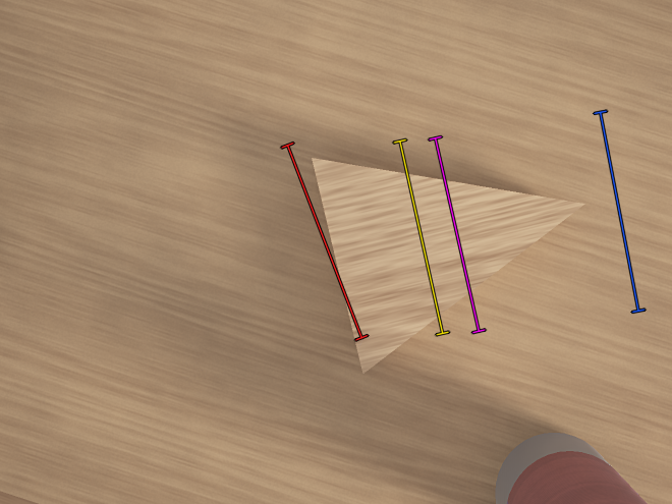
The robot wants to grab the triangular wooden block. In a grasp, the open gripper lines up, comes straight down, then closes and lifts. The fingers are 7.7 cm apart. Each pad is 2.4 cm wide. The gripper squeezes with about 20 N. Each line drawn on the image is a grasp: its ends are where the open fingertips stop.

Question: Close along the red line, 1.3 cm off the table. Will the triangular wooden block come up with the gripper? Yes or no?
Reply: No
